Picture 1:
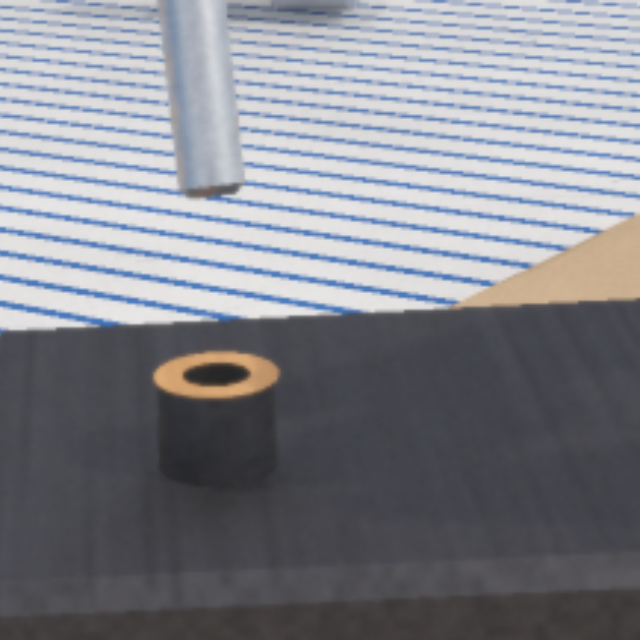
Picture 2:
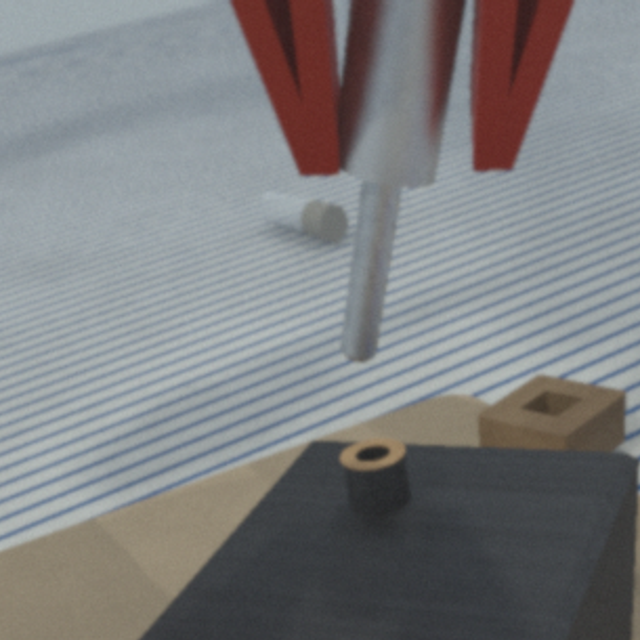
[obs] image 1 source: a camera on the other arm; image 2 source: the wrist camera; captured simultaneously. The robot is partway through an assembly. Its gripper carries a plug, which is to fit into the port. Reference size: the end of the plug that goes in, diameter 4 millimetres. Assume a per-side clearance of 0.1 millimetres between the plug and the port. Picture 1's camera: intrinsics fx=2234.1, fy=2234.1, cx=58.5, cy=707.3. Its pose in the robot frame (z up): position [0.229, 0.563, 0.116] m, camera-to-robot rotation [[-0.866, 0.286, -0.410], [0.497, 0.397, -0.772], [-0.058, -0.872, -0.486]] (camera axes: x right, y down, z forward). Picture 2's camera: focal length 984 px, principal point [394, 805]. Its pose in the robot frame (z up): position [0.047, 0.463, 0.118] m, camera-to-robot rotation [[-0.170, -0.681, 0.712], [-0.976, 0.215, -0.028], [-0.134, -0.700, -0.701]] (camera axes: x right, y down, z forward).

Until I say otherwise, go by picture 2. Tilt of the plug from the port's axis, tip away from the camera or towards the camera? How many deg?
4 deg away
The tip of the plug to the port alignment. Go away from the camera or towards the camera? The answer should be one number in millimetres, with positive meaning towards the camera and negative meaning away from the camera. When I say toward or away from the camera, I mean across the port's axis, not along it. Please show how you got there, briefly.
Picture 2: tip at [357, 356], port at [372, 453]
Picture 1: tip at [213, 196], port at [216, 375]
Let g be the gap along the axis, d the offset away from picture 2's camera, and s the offset to the right in picture 2
s ≈ 0.0 mm
In picture 2 it looks 10.2 mm out along the axis: 0.91 g + 0.42 d = 10.2
In picture 1 it looks 0.1 mm across the axis (right is positive): -0.88 d - 0.47 s = 0.1
Solving: g = 11.3 mm, d = -0.1 mm
Answer: -0.1
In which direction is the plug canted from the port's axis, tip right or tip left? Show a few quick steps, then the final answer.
Tip at [357, 356]
20 mm back along its center line: [387, 145]
If it were straight, that would be at [323, 142]
The difference has a component of 62.6 px right
At about 10.54 px/mm, that's 62.6 / 10.54 = 5.9 mm
Its rear end leans asin(5.9 / 20) = 17° that way, so its tip points left
Answer: left
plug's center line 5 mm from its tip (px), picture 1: [203, 110]
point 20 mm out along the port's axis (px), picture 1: [208, 47]
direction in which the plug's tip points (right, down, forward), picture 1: [0.13, 0.97, 0.20]
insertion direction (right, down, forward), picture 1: [0.06, 0.87, 0.49]
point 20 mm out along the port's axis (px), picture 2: [343, 269]
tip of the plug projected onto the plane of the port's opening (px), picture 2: [372, 454]
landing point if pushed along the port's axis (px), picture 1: [217, 374]
